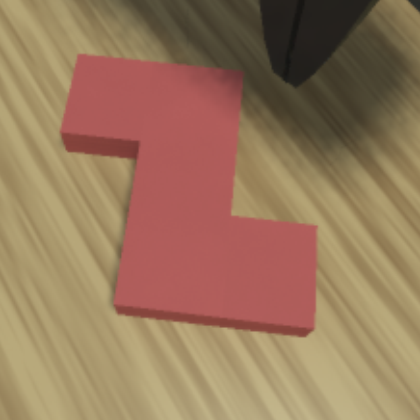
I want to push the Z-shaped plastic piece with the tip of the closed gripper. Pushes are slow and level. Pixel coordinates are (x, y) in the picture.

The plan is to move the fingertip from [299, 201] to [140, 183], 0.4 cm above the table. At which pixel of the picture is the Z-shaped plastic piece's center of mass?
[183, 186]

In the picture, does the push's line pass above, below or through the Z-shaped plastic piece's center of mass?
Through it

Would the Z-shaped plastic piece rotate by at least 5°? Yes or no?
No
